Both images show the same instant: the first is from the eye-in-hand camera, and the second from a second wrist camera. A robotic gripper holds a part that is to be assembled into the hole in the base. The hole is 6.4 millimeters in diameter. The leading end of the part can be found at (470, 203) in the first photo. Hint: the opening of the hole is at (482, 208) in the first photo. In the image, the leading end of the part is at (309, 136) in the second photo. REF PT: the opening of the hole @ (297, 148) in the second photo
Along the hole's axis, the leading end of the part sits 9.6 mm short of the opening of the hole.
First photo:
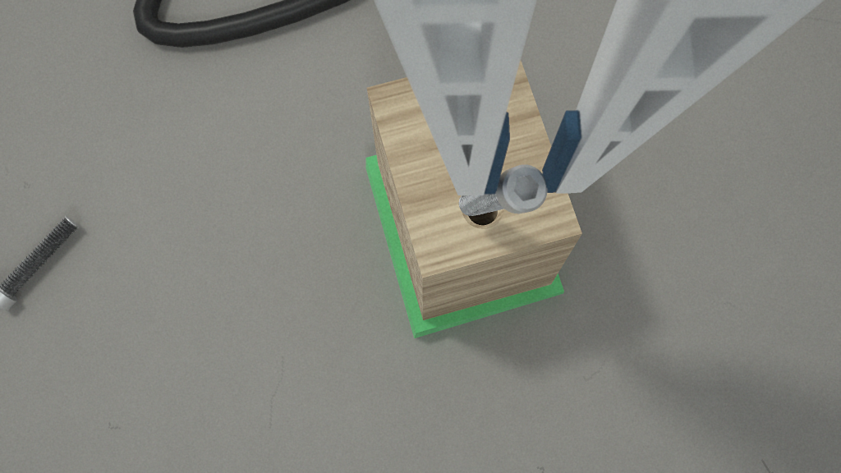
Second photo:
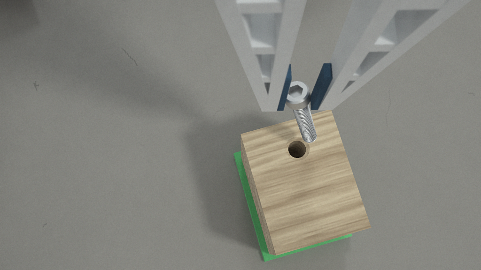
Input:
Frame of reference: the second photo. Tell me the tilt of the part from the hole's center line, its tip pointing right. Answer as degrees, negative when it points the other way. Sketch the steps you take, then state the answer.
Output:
Tip at (309, 136)
20 mm back along its center line: (300, 108)
If it were straight, that would be at (318, 121)
The difference has a component of 16.8 px left
At about 3.34 px/mm, that's 16.8 / 3.34 = 5.0 mm
Its back end leans asin(5.0 / 20) = 14° that way, so its tip points right
=> +14
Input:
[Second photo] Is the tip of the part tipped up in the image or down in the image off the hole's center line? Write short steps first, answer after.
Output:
Tip at (309, 136)
20 mm back along its center line: (300, 108)
If it were straight, that would be at (318, 121)
The difference has a component of 14.8 px up in the image
At about 3.21 px/mm, that's 14.8 / 3.21 = 4.6 mm
Its back end leans asin(4.6 / 20) = 13° that way, so its tip points down in the image
=> down
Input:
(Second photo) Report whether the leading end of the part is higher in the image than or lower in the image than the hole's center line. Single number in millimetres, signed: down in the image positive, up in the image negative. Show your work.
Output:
Tip at (309, 136), hole at (297, 148)
Gap along the axis ≈ 9.6 mm
Pushed straight in, it lands at (306, 142)
Its miss has a component of 5.9 px up in the image
Scale that way ≈ 2.74 px/mm
Offset = 5.9 / 2.74 = 2.2 mm
=> -2.2
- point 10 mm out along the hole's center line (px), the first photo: (486, 192)
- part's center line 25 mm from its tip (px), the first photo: (515, 191)
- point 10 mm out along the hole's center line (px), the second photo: (300, 142)
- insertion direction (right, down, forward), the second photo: [0.00, 0.23, 0.97]
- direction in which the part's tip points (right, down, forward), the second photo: [0.26, 0.44, 0.86]
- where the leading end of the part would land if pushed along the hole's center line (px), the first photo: (467, 218)
